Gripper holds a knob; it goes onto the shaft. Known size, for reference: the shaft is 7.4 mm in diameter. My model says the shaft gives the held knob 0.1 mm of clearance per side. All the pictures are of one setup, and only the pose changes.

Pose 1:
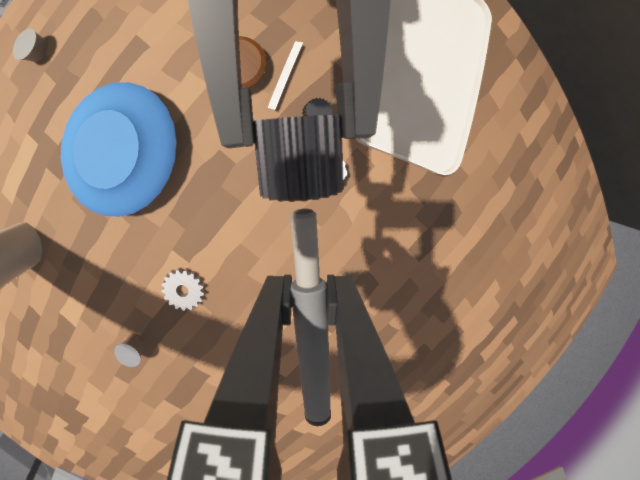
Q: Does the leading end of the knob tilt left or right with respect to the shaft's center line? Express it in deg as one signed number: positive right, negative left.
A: 0
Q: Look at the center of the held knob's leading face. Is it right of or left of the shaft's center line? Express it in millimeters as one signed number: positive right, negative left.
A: 0.0
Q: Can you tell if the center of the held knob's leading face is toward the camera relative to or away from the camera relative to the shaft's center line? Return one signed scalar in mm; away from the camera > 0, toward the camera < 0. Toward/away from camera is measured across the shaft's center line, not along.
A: 0.0
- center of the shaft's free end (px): (303, 211)
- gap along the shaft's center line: 6.1 mm

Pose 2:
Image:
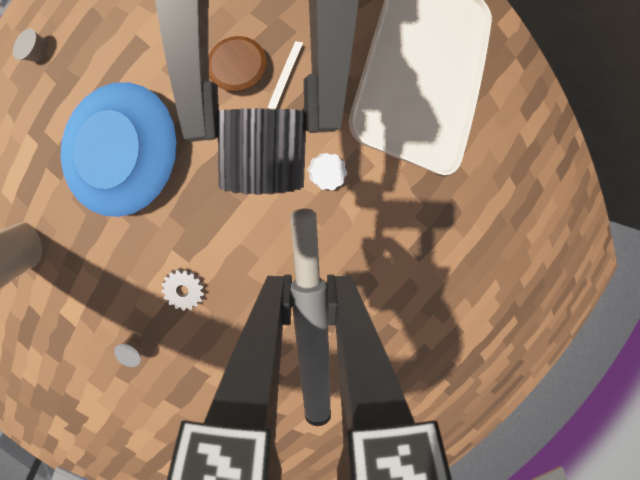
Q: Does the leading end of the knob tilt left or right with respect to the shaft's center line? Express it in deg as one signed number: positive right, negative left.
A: -6
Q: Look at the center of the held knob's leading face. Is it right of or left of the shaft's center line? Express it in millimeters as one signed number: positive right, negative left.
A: -10.8
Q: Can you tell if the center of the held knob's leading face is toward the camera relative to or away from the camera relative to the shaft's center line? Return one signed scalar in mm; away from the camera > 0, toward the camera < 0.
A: -0.5
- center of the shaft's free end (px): (303, 211)
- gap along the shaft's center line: 8.7 mm

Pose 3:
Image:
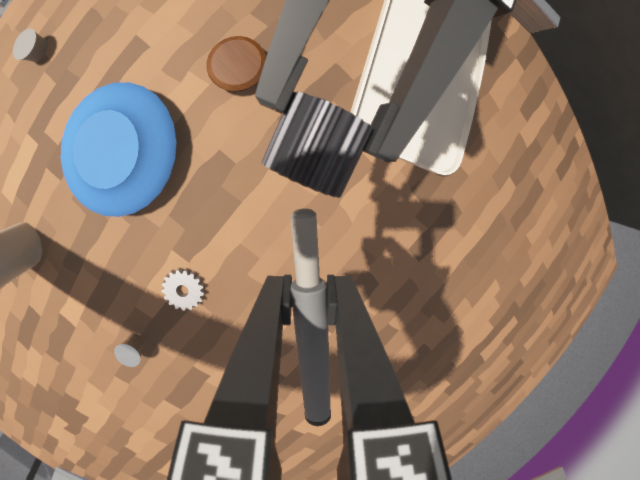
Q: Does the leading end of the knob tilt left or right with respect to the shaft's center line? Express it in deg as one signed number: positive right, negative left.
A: -28
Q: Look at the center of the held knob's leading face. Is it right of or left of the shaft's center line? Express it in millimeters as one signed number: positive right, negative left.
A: 0.2
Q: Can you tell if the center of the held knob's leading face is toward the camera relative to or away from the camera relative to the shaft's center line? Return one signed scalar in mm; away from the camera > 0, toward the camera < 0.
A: -1.6
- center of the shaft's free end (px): (303, 211)
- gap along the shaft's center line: 9.7 mm

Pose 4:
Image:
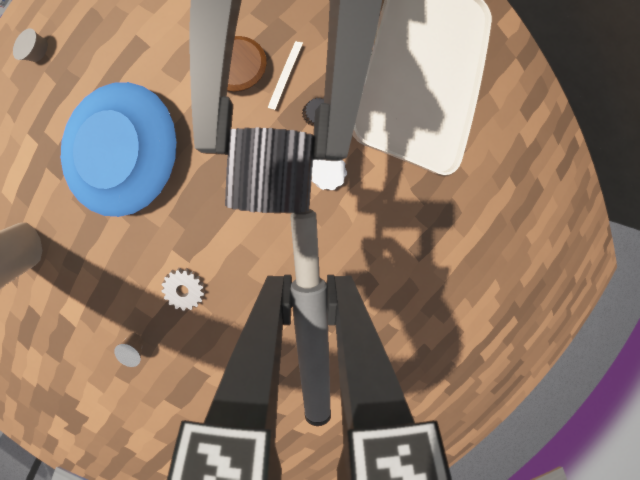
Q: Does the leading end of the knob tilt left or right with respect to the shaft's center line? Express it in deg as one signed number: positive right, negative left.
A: -9
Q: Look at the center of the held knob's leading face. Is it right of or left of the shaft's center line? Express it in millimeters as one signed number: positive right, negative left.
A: -9.8
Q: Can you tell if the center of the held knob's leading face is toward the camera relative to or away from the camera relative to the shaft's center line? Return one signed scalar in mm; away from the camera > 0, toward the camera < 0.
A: -1.3
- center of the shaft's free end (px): (303, 211)
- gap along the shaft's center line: 2.6 mm

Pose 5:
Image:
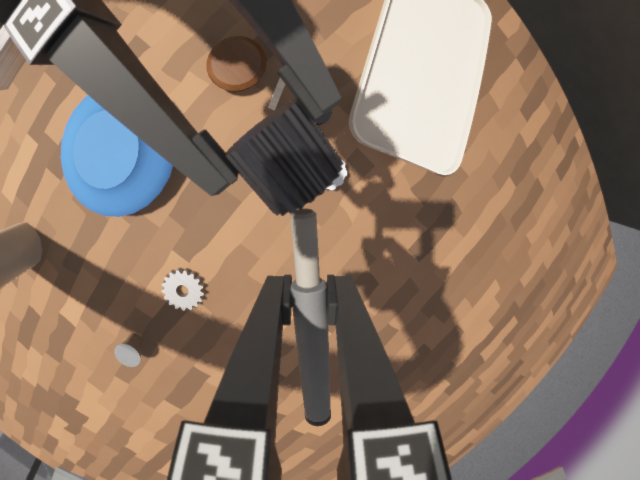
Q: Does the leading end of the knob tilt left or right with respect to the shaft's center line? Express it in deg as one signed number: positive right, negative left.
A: 32
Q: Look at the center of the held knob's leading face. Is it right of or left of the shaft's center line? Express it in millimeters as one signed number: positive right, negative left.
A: 1.4
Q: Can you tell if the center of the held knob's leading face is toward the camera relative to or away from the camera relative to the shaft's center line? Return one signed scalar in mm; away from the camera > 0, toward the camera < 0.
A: -2.2
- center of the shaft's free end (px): (303, 211)
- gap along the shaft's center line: 7.9 mm

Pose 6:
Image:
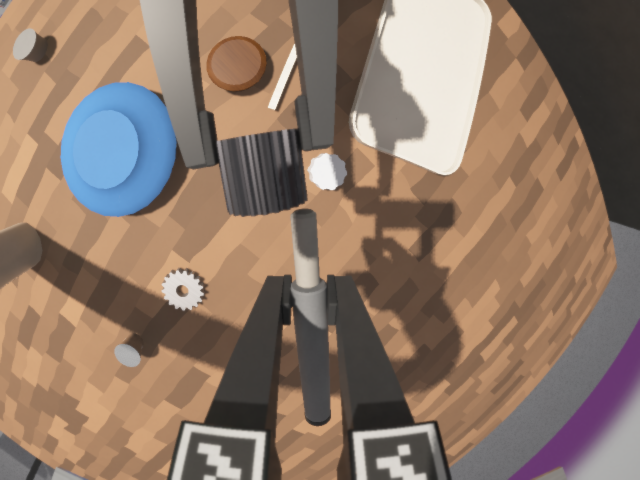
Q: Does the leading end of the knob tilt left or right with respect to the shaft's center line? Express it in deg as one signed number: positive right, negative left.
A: 3
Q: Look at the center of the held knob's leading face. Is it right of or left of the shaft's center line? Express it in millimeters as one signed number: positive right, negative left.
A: -9.8
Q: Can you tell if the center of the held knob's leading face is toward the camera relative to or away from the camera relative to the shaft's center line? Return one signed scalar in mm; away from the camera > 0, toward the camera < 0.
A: 2.2
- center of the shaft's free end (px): (303, 211)
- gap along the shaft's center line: 2.4 mm

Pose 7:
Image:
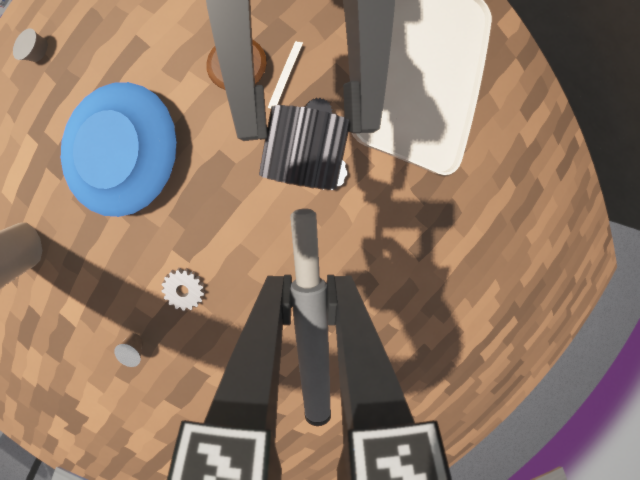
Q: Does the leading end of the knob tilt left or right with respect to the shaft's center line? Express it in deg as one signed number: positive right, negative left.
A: -15
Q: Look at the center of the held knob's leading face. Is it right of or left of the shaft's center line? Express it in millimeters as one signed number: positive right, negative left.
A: -0.9
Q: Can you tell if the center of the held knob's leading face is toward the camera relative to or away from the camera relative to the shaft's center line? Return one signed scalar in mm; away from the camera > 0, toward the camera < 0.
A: 5.9
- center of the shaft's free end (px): (303, 211)
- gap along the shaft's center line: 7.6 mm

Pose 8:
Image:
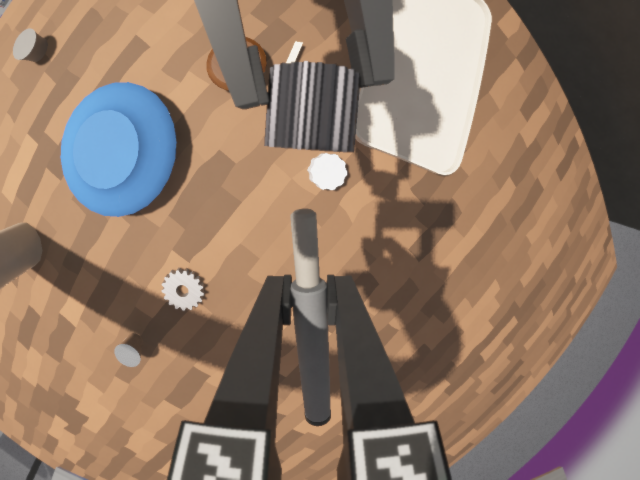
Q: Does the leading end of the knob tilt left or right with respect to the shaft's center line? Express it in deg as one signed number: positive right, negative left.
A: -8
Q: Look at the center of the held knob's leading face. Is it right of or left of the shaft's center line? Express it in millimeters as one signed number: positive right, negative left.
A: 2.7
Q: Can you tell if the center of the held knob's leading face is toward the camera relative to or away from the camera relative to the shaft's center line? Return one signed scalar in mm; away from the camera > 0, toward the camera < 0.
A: -2.6
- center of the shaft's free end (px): (303, 211)
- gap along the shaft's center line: 17.9 mm
